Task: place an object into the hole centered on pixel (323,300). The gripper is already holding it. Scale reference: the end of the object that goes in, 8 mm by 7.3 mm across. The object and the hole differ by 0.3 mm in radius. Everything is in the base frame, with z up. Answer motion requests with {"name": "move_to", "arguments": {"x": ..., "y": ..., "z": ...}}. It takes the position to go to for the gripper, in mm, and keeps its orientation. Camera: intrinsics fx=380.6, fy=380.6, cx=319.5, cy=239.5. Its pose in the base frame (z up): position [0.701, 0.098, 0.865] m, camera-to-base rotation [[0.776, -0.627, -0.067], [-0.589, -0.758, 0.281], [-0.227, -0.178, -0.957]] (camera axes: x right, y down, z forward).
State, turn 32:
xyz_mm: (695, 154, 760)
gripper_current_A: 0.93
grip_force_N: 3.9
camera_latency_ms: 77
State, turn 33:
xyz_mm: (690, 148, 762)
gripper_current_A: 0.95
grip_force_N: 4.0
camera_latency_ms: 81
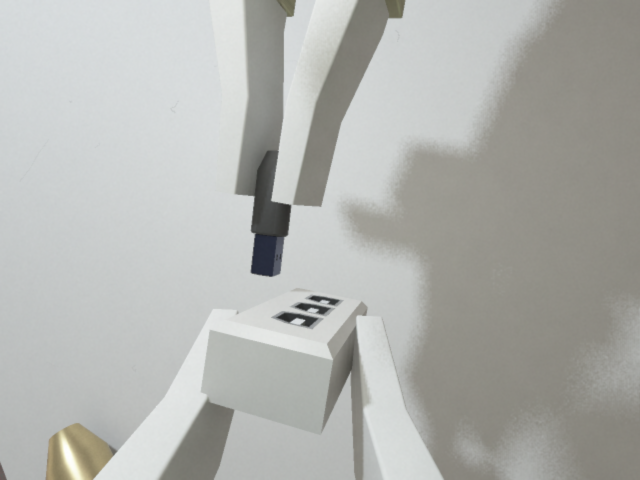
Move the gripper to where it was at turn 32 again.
{"name": "move_to", "arguments": {"x": 695, "y": 154, "z": 760}}

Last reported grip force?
4.0 N
